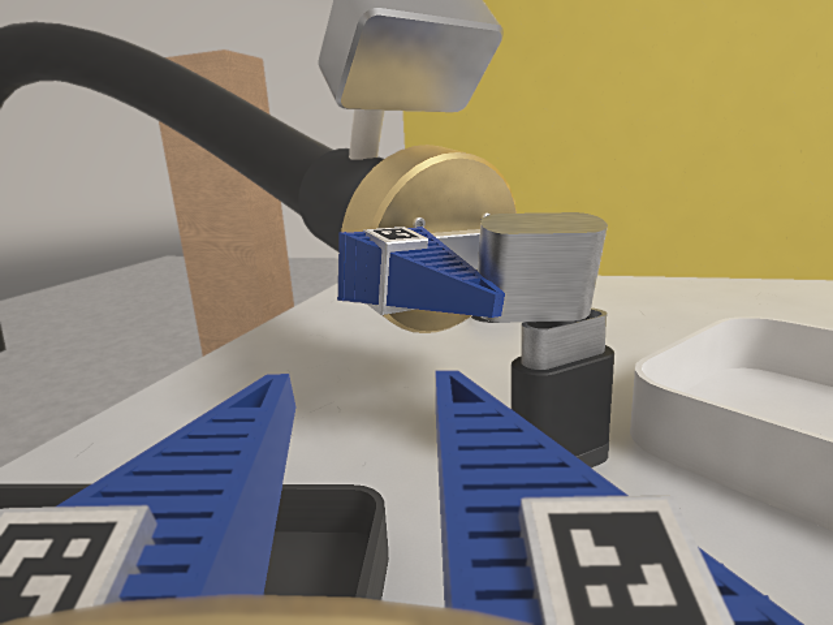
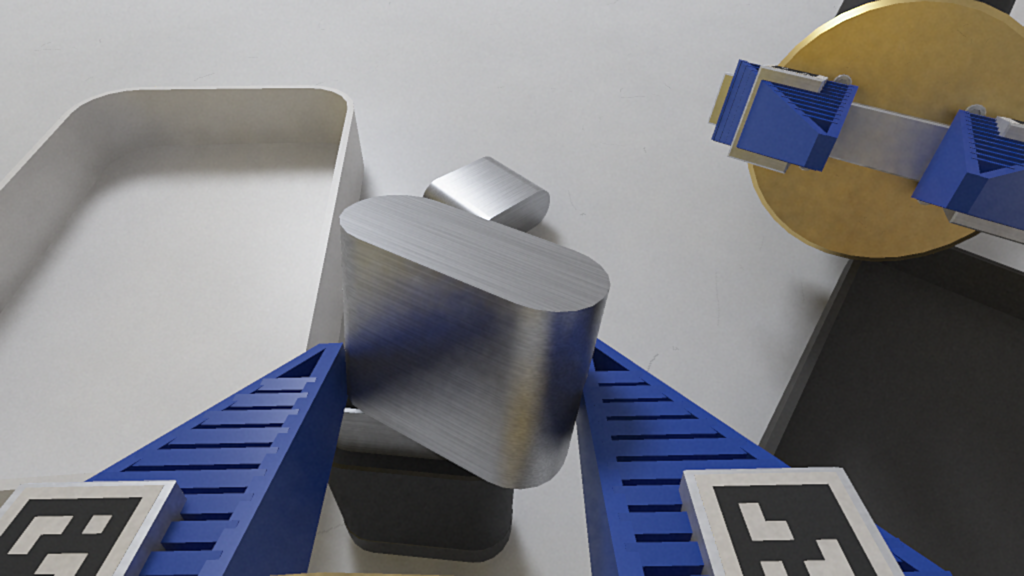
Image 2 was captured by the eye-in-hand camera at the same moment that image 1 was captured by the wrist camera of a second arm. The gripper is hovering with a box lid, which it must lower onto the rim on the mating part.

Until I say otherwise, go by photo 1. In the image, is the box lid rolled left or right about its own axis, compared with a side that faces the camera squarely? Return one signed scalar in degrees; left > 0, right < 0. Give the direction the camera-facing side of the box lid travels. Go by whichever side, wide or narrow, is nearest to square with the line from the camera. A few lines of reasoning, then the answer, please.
Across its leading end, its midline runs from [475, 310] to [588, 307]
Square to the camera, that would run from [475, 302] to [591, 316]
So it's rolled about 17° right
Answer: -17

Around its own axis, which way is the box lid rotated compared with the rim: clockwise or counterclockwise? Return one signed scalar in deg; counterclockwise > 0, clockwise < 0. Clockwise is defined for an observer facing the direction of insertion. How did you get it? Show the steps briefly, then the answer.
Across its leading end, its midline runs from [475, 310] to [588, 307]
Matched to the rim, that would run from [484, 323] to [575, 296]
So it's rolled about 25° clockwise
Answer: -25

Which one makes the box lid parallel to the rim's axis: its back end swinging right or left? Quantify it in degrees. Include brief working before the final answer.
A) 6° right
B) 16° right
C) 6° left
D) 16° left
Leading end at [532, 309]
30 mm back along its center line: [542, 228]
If it were straight, that would be at [533, 223]
The difference has a component of 10.0 px right
At about 3.13 px/mm, that's 10.0 / 3.13 = 3.2 mm
Its back end leans asin(3.2 / 30) = 6° that way, so its leading end points left
Answer: C

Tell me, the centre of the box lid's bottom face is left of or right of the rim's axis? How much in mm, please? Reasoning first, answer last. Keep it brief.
Leading end at [532, 309], rim at [564, 318]
Gap along the axis ≈ 3.6 mm
Pushed straight on, it lands at [531, 318]
Its miss has a component of 33.1 px left
Scale that way ≈ 2.93 px/mm
Offset = 33.1 / 2.93 = 11.3 mm
Answer: Left, 11.3 mm

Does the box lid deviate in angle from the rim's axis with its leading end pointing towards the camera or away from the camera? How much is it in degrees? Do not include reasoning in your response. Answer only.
Away, 13°

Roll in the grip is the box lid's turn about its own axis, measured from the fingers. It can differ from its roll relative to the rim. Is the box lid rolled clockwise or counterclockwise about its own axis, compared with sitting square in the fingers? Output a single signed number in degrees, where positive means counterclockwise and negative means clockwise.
-29
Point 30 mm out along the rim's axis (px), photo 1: [567, 232]
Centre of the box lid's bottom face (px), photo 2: [453, 413]
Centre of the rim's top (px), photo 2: [408, 388]
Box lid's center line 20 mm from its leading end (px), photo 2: [463, 316]
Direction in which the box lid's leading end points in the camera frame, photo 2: [-0.12, 0.84, 0.52]
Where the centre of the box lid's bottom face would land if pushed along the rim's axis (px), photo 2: [454, 424]

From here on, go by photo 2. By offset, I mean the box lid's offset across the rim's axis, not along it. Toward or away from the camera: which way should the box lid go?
Away from the camera

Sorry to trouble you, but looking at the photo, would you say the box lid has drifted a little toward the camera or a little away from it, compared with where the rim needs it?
toward
